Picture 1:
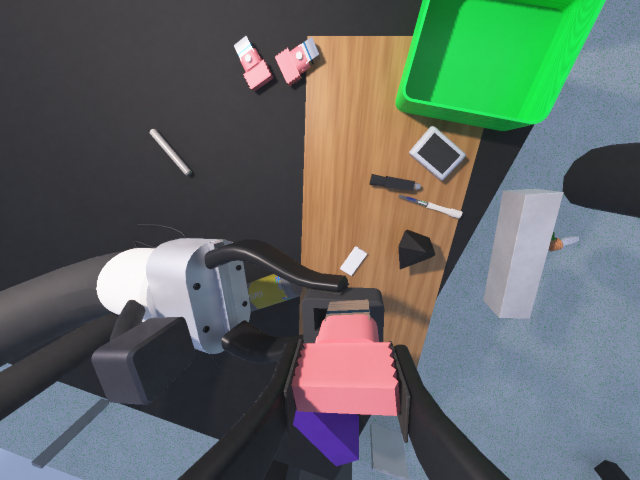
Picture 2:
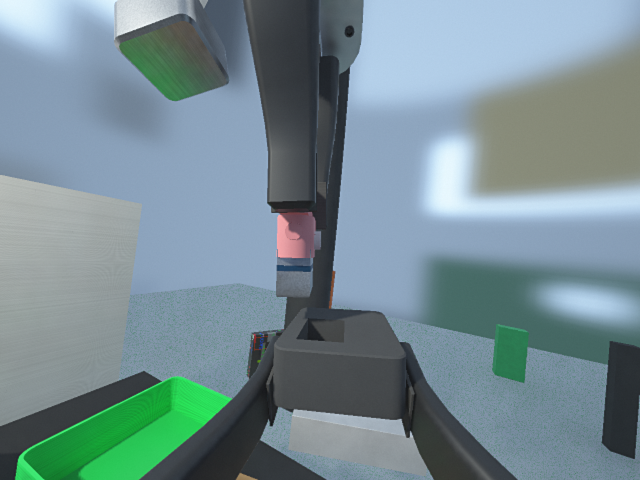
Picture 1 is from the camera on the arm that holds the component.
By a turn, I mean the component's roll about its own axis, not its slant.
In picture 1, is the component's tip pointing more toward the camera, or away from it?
away

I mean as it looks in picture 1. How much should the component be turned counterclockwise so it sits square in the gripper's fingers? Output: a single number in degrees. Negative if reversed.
-6
